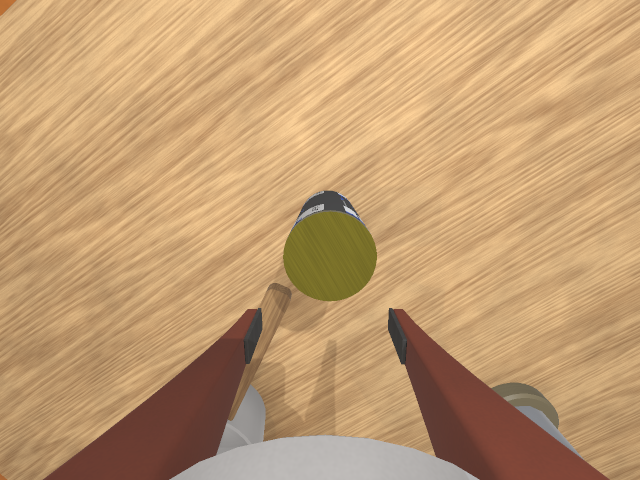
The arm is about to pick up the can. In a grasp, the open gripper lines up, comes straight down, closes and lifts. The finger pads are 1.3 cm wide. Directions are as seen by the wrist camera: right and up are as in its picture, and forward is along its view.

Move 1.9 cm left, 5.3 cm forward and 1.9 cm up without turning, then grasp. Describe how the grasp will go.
A finger hits the can on the way in.

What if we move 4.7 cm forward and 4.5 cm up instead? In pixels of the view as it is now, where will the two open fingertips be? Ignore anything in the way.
[275, 237] and [372, 236]

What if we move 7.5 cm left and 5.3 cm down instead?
[124, 415] and [249, 416]
